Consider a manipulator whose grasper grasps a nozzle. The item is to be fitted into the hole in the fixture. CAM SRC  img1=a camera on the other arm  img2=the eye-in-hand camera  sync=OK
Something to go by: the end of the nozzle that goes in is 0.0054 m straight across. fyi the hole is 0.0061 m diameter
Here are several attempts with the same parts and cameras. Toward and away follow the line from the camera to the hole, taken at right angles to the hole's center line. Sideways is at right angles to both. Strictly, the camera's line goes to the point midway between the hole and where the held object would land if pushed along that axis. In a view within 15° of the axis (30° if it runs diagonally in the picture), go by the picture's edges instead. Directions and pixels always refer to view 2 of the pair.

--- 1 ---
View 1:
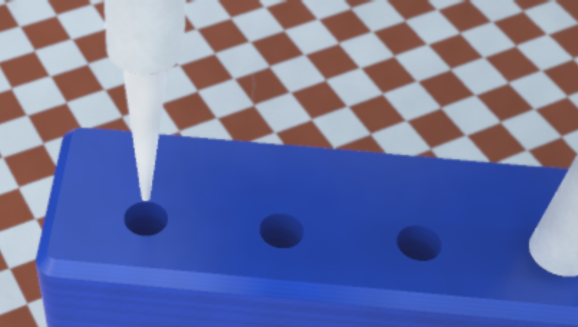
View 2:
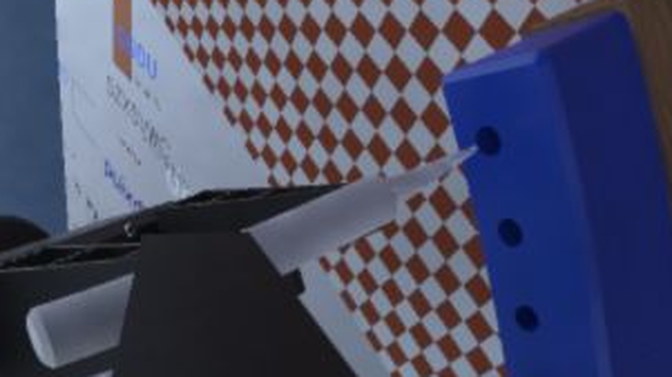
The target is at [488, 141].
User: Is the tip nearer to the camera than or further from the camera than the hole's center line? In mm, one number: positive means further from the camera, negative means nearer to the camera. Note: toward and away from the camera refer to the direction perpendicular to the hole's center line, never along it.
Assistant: 0.0
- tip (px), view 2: [474, 148]
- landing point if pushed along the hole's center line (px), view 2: [488, 141]

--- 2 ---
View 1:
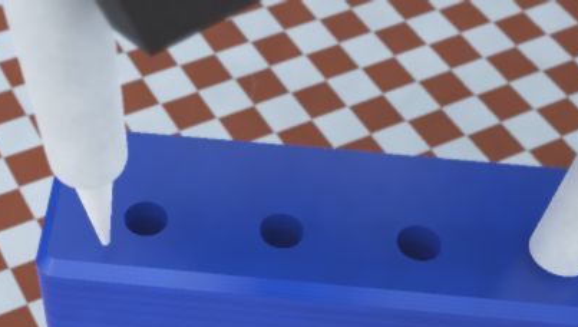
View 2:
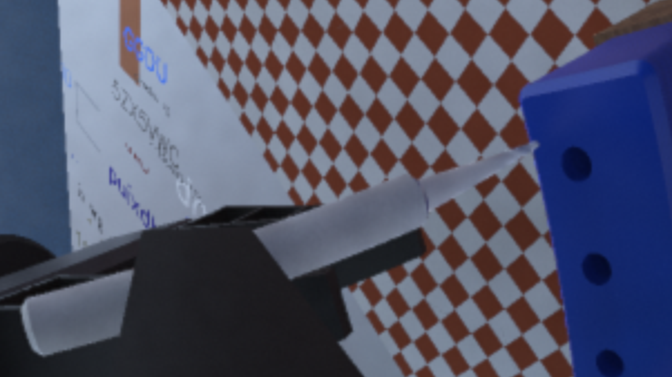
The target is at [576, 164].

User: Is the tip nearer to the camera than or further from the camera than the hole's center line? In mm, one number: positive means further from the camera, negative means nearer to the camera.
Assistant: +3.7
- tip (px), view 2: [536, 143]
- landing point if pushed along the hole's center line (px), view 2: [542, 140]
